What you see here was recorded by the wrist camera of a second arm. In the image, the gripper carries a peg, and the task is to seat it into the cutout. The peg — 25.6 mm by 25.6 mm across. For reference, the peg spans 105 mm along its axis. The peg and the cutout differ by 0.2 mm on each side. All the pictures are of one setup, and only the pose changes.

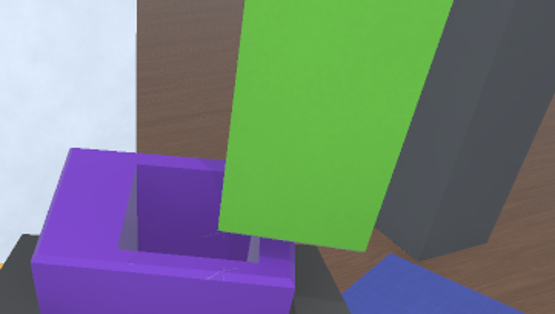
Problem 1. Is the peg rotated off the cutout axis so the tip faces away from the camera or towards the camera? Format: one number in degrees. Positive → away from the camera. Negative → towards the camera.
-2

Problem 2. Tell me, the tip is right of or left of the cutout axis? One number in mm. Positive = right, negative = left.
+19

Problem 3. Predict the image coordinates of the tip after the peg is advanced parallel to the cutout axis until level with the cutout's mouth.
(290, 219)

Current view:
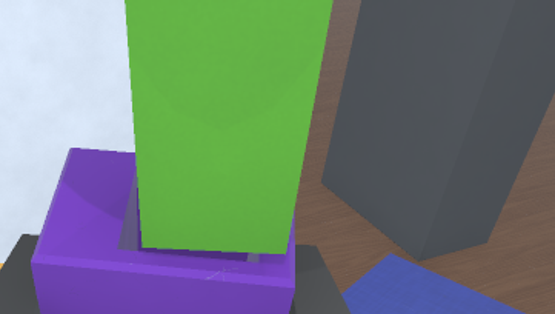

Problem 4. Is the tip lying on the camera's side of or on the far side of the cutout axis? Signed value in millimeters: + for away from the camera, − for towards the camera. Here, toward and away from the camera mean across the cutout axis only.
-1

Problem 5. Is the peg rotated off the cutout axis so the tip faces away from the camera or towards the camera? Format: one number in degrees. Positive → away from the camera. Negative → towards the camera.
+3

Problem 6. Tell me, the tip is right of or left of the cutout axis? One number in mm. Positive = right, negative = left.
+4

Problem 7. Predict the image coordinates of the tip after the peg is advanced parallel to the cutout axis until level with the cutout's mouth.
(215, 215)

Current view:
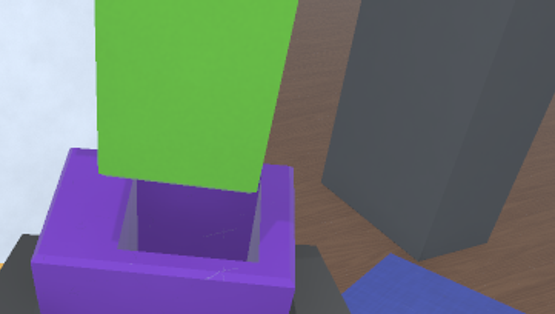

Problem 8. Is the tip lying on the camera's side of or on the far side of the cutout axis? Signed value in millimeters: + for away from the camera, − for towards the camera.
-2

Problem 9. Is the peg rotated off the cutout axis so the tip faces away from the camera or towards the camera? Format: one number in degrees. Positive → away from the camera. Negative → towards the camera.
0

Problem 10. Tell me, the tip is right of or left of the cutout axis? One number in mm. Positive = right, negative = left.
-3

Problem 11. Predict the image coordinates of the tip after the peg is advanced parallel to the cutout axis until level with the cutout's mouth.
(179, 216)

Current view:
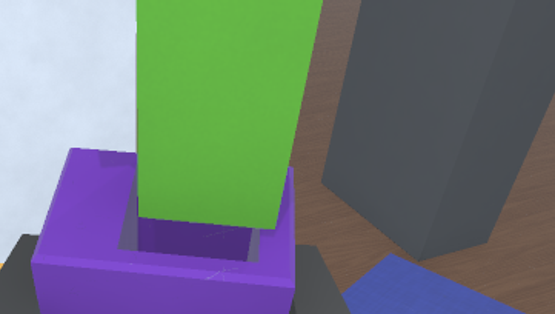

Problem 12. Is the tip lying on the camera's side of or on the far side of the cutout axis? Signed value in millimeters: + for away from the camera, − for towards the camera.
+7

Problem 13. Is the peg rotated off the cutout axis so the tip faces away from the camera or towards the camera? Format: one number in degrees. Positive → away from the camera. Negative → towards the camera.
0

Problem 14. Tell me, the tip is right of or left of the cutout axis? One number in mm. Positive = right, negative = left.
+3

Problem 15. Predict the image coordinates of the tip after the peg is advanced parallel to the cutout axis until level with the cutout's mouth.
(210, 190)

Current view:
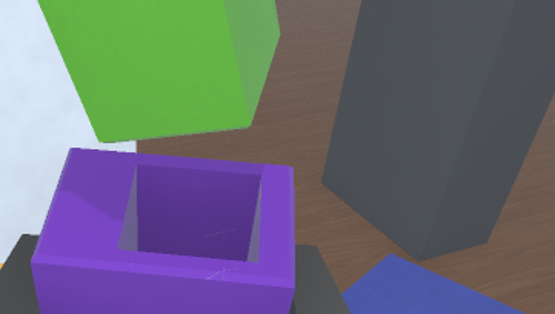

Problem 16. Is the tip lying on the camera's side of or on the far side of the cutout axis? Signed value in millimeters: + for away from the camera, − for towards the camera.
+1

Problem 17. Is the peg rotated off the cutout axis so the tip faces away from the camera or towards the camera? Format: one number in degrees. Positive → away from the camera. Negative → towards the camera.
0

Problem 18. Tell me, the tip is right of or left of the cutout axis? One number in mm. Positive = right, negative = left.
-2

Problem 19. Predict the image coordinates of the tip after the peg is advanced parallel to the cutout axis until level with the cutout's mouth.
(185, 205)
